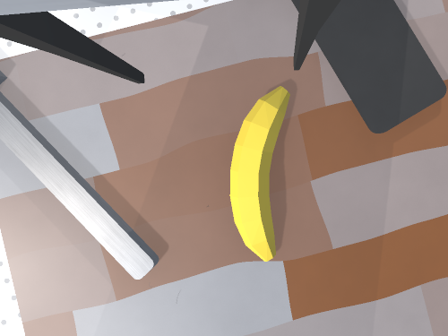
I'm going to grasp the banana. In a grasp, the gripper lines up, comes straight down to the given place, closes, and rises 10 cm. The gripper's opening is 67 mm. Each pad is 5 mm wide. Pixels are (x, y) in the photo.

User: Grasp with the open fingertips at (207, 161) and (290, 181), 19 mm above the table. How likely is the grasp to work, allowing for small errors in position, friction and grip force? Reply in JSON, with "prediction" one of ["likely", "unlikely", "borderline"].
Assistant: {"prediction": "borderline"}
